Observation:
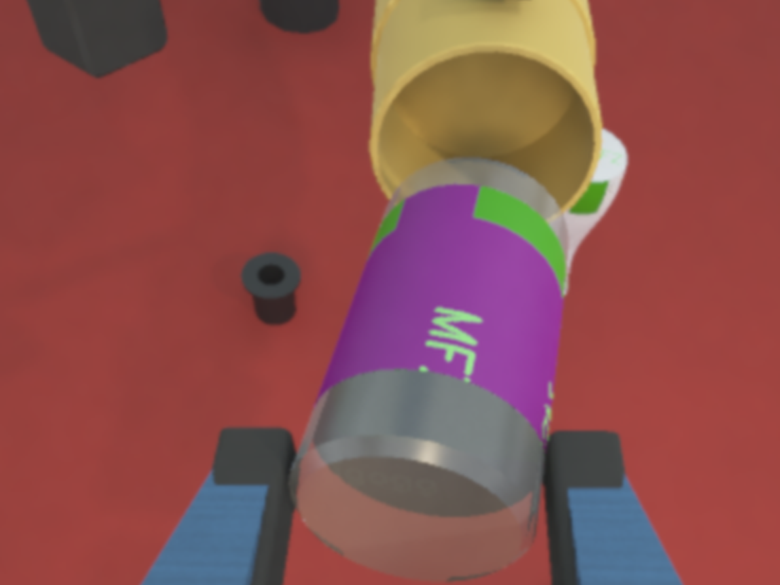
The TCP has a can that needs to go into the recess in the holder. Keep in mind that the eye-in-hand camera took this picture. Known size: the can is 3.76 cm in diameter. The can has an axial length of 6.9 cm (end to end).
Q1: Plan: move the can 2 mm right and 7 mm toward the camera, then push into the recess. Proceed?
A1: Not yet. Tilt the can's rear end 9 deg right and 6 deg away from the camera, pivoting on its leading end. Then make that move, and guide it straight in.
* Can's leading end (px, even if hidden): (476, 236)
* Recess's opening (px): (485, 155)
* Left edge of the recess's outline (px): (378, 161)
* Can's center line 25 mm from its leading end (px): (456, 320)
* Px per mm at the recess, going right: 4.9
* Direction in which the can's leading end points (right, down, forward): [0.17, -0.78, 0.61]
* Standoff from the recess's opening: 16 mm
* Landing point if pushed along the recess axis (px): (474, 184)
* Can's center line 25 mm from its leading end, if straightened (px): (478, 330)
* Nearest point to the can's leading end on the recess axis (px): (487, 207)
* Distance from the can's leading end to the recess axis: 8 mm
